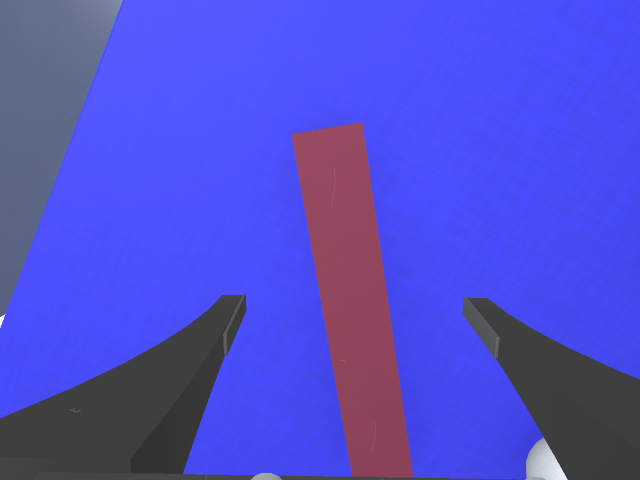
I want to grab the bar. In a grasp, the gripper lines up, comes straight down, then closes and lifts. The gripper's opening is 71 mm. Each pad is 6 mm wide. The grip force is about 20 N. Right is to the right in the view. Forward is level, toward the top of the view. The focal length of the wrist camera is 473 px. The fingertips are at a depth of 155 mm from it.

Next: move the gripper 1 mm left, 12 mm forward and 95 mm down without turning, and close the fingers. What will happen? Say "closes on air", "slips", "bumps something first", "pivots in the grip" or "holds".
holds

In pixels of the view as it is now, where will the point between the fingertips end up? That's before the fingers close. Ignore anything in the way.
[341, 214]

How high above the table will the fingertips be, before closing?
13 mm

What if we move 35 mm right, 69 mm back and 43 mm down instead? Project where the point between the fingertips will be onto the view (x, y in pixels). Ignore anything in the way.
[423, 412]

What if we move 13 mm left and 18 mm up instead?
[314, 326]

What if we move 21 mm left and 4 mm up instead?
[288, 308]

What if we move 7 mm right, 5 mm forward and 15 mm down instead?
[370, 274]
